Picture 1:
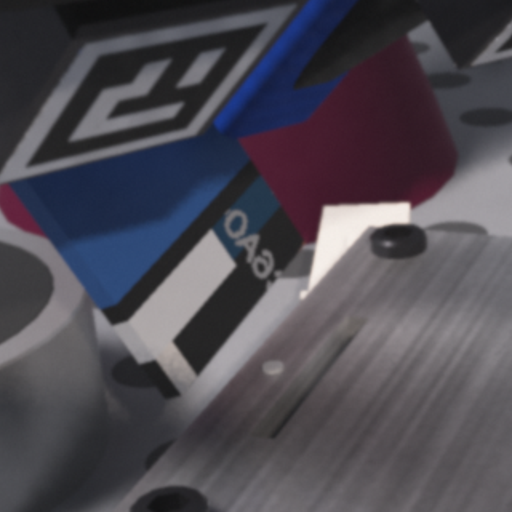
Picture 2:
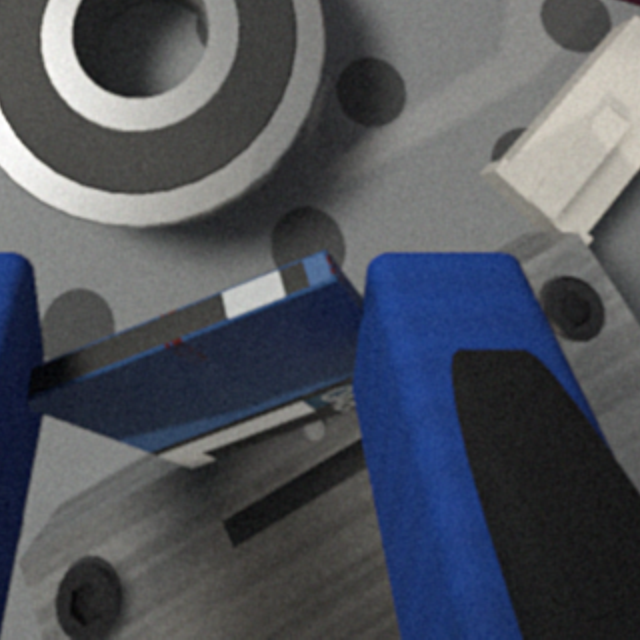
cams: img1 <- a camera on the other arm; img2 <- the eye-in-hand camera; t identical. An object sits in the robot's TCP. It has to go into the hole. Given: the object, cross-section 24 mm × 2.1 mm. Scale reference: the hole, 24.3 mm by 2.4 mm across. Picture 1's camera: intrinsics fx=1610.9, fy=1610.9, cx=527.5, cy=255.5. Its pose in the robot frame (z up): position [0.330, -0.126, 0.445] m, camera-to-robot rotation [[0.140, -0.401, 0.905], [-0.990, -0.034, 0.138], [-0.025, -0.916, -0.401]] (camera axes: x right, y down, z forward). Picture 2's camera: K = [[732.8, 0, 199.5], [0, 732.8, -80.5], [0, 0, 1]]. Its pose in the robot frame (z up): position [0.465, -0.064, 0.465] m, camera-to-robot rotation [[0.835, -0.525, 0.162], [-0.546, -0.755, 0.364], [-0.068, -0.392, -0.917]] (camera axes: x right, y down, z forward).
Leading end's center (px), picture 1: [240, 318]
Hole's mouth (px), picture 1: [313, 373]
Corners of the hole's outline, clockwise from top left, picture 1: [346, 316], [369, 318], [274, 438], [248, 436]
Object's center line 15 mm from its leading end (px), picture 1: [150, 187]
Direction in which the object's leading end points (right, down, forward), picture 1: [0.47, 0.80, 0.37]
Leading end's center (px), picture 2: [301, 414]
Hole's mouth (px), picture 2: [334, 470]
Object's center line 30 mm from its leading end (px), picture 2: [180, 335]
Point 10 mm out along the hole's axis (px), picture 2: [345, 503]
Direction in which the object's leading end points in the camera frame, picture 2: [0.37, 0.64, 0.67]
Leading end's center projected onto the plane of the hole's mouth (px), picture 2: [298, 403]
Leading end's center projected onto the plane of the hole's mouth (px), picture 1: [245, 368]
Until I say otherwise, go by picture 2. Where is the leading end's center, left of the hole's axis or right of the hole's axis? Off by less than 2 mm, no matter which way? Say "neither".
Left
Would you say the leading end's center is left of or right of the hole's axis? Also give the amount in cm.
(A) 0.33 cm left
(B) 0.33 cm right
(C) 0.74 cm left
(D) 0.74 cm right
A
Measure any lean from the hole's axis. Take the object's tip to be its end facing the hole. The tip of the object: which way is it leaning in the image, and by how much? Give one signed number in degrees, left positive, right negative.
-18°
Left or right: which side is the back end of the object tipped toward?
Left
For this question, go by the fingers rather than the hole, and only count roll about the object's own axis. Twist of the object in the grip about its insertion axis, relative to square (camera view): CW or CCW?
CCW
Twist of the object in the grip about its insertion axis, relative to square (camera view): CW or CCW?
CCW
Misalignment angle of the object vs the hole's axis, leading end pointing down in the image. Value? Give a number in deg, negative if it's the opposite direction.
19
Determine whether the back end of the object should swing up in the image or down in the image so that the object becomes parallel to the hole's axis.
Down
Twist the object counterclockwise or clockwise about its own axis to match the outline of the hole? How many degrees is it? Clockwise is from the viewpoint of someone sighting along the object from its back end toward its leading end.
Counterclockwise, 9°
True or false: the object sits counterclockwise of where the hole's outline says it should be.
False.
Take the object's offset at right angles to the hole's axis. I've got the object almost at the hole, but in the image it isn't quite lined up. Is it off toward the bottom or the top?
top
